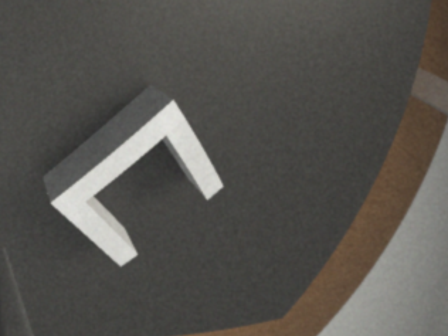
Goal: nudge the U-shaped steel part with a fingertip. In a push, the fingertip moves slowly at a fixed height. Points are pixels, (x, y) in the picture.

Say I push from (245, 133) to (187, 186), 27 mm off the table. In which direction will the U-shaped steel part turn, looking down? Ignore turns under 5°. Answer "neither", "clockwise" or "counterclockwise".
clockwise
